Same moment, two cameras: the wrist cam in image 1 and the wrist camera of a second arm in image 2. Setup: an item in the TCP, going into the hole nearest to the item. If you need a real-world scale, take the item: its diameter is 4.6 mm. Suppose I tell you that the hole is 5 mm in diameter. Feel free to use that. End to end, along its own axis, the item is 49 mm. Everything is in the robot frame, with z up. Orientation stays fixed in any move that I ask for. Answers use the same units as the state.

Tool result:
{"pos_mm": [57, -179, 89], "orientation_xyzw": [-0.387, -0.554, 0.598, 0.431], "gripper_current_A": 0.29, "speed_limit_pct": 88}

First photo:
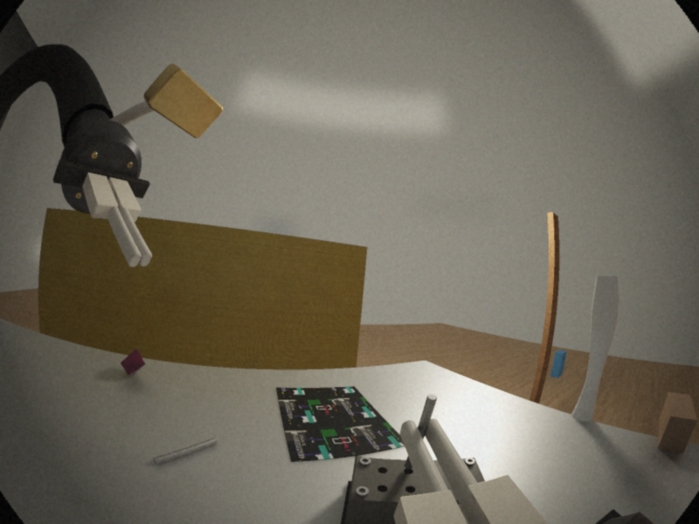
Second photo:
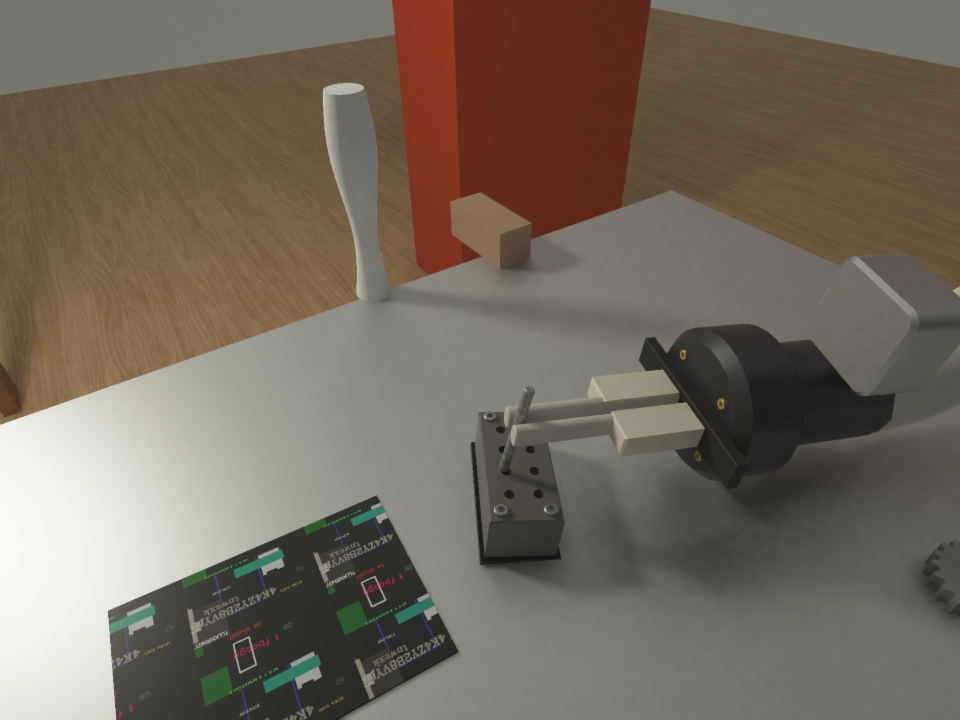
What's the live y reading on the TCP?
-179
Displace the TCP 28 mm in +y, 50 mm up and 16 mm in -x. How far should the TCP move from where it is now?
[-16, 28, 50]
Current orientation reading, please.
[-0.387, -0.554, 0.598, 0.431]
